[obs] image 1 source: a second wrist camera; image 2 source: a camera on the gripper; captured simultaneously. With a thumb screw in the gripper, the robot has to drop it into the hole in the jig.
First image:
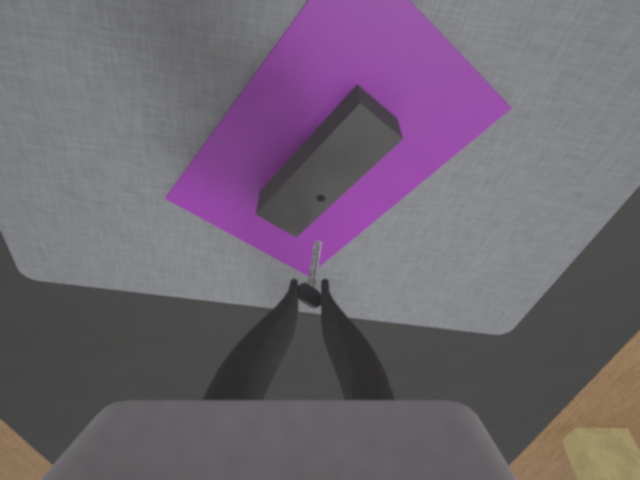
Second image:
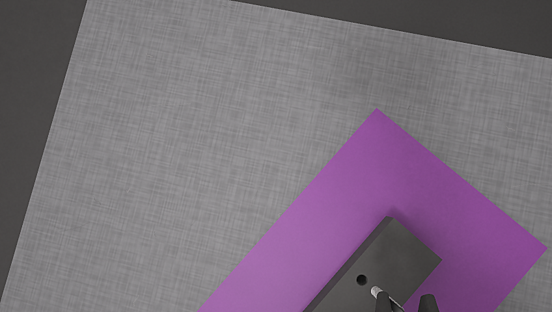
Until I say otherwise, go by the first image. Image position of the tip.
(318, 243)
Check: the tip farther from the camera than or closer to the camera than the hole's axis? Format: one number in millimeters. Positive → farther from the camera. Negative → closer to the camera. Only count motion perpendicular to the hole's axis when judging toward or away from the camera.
2.6
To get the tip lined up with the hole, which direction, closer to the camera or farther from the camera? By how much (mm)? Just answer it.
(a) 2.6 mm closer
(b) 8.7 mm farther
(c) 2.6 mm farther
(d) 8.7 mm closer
a
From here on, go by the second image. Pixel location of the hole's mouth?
(361, 280)
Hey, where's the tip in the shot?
(375, 291)
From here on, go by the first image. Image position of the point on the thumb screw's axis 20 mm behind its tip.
(313, 271)
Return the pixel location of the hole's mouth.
(320, 198)
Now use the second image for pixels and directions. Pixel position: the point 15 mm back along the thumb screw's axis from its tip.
(385, 300)
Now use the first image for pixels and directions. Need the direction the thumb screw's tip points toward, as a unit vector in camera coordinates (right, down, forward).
[0.11, -0.68, 0.72]
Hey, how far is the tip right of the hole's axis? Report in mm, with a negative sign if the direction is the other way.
-1.4
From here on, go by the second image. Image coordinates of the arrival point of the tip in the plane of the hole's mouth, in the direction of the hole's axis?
(364, 275)
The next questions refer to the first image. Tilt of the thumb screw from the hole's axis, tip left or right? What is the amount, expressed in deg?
6 degrees right
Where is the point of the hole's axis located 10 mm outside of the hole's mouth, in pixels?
(320, 209)
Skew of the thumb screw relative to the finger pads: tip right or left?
right
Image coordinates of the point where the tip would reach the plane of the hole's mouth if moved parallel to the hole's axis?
(318, 202)
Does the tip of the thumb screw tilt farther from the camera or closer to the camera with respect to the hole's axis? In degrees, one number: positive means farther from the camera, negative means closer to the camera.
0
